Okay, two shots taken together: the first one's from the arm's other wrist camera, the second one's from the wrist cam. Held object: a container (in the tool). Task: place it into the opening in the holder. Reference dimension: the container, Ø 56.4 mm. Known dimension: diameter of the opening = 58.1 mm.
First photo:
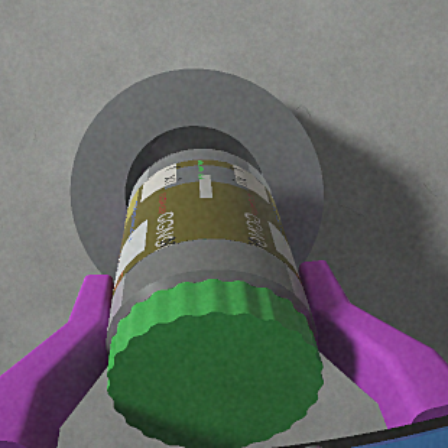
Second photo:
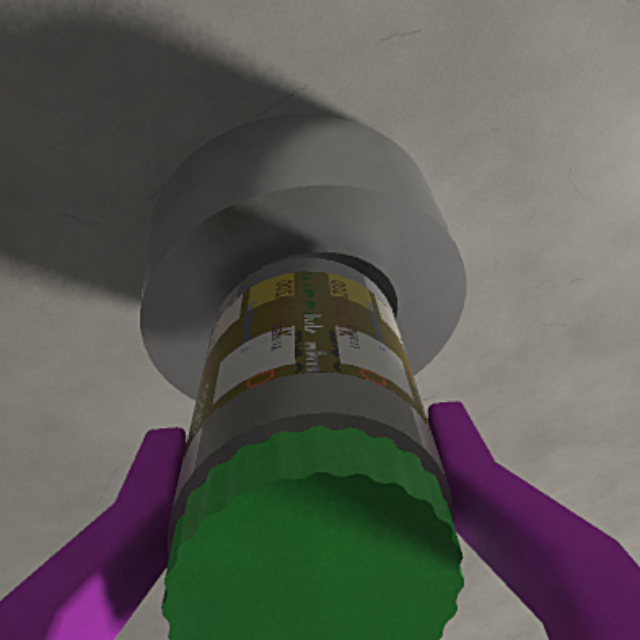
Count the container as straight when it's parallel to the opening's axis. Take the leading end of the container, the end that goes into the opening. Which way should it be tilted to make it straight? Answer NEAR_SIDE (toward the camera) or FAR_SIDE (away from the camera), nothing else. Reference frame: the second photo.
NEAR_SIDE

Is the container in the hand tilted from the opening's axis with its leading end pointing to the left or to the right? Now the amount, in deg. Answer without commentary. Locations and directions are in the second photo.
3° right

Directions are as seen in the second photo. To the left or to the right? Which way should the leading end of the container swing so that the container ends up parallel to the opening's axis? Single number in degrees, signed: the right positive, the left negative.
-3

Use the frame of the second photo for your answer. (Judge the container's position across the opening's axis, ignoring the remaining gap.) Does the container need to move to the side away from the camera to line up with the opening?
Yes

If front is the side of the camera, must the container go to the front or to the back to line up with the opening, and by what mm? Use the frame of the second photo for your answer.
To the back, 5 mm.
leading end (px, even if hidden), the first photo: (201, 213)
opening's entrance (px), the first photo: (194, 196)
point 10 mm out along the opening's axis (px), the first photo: (192, 201)
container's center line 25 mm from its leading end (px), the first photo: (204, 249)
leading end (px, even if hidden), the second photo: (305, 339)
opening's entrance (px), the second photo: (311, 319)
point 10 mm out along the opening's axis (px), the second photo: (315, 342)
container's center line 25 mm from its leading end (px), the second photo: (307, 386)
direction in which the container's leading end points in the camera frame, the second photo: [-0.14, -0.30, 0.94]
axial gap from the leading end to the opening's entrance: 12 mm
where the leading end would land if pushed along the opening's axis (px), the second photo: (301, 311)
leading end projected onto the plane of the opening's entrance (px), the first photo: (203, 207)

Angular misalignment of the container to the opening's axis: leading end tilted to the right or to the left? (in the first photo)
left

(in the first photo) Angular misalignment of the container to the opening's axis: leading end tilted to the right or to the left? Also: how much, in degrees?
5° left

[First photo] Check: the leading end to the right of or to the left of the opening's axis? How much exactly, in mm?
3 mm right

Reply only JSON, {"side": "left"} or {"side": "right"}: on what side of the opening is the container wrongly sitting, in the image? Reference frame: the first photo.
{"side": "right"}
